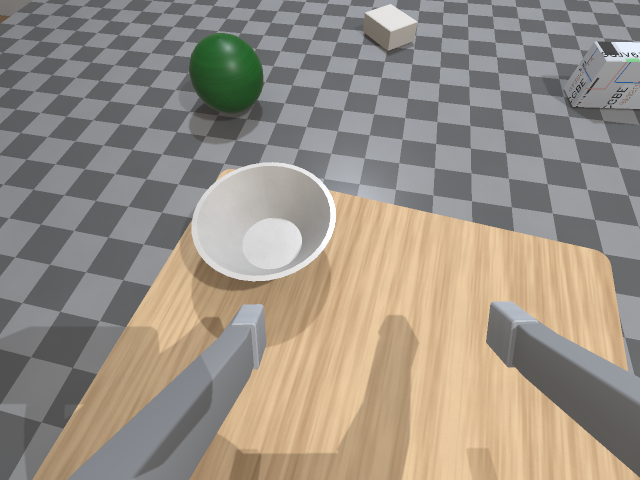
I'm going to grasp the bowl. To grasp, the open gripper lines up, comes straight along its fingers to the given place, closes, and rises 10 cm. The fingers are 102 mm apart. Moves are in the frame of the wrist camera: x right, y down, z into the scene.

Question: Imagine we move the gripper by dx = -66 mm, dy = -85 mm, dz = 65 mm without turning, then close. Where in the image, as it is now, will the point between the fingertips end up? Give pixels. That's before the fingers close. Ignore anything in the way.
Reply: (259, 169)

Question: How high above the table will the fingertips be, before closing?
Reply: 52 mm

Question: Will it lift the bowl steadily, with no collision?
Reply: No.

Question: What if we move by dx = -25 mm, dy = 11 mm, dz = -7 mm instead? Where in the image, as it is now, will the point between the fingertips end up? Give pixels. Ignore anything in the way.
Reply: (321, 353)

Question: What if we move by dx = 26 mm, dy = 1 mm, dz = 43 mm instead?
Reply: (407, 307)

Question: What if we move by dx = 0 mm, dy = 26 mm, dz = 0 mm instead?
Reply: (375, 381)

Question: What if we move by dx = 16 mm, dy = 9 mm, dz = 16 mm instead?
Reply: (402, 334)

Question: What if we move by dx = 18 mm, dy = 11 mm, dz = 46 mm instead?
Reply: (392, 322)

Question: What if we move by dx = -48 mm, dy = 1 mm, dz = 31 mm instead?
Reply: (280, 311)

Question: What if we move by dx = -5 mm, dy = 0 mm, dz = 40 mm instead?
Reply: (355, 306)
